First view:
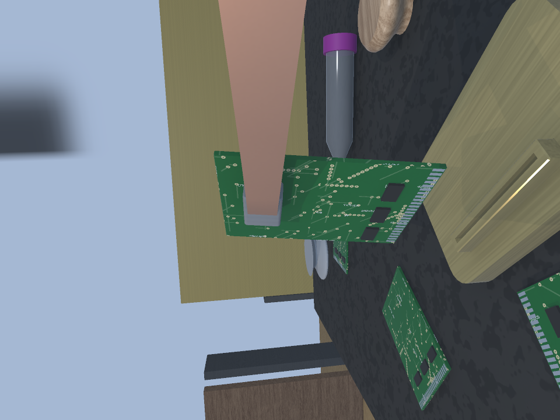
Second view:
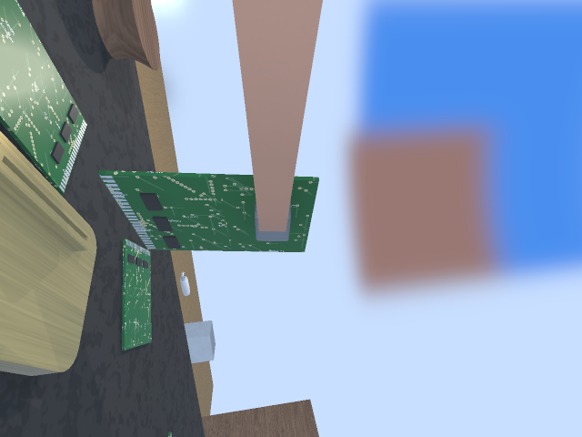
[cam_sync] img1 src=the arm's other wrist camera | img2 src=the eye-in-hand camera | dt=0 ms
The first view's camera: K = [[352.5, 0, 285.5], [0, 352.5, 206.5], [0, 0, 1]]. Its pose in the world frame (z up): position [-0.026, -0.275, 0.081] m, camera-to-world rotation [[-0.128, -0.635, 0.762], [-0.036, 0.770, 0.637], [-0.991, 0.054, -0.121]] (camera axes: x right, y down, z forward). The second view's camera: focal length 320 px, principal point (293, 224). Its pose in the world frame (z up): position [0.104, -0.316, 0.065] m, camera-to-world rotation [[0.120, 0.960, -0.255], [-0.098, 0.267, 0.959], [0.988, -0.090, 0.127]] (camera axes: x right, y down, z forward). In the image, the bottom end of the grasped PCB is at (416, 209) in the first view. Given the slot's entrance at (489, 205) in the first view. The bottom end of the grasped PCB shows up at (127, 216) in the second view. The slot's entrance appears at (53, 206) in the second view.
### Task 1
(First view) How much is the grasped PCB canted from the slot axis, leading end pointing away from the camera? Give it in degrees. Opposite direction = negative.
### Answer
-4
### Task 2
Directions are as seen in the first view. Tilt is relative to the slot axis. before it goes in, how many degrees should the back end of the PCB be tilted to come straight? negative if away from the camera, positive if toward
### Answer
+4°
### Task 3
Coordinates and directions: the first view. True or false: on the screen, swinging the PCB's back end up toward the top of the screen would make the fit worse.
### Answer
True
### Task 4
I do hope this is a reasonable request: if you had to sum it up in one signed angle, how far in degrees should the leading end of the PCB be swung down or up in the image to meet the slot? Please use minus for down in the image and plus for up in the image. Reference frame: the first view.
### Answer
+6°
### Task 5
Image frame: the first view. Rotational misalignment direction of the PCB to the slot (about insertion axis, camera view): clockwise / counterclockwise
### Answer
clockwise
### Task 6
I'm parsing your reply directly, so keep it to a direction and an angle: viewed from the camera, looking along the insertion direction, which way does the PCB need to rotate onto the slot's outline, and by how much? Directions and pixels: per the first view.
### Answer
counterclockwise 2°
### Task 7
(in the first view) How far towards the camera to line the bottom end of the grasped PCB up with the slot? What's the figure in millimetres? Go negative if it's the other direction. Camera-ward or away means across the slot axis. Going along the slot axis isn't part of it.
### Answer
6.4
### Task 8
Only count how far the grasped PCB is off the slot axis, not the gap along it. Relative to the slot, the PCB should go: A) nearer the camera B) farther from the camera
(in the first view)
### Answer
A
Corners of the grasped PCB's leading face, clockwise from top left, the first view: (445, 164), (446, 169), (394, 242), (394, 239)
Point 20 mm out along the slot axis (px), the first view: (435, 208)
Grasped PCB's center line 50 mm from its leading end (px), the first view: (276, 202)
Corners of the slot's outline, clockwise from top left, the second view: (4, 155), (87, 236), (86, 241), (1, 161)
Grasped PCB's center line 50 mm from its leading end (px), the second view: (261, 219)
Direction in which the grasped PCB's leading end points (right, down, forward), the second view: [-1.00, -0.02, -0.06]
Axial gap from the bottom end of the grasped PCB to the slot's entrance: 23.6 mm
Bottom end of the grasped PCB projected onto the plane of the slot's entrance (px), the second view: (59, 222)
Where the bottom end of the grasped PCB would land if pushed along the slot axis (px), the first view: (477, 206)
